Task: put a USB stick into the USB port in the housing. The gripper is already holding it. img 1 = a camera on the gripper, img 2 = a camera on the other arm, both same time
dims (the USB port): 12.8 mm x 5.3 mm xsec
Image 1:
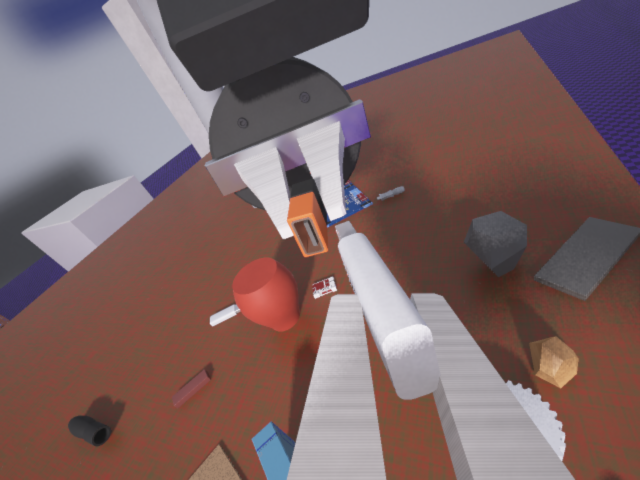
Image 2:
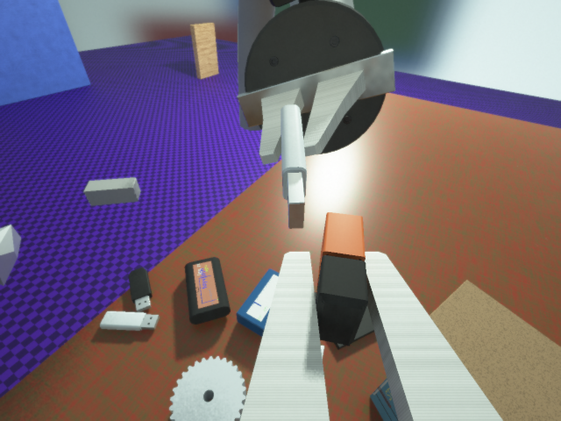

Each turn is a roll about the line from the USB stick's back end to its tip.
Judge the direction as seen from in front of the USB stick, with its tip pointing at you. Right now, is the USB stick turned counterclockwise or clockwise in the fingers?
Clockwise
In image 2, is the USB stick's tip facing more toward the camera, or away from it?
Toward
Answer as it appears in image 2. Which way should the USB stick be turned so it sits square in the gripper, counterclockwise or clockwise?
Counterclockwise
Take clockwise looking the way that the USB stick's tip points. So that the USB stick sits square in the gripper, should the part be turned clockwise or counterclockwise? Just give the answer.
Clockwise
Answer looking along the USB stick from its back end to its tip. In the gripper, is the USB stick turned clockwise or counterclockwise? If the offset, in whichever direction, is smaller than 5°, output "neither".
Counterclockwise
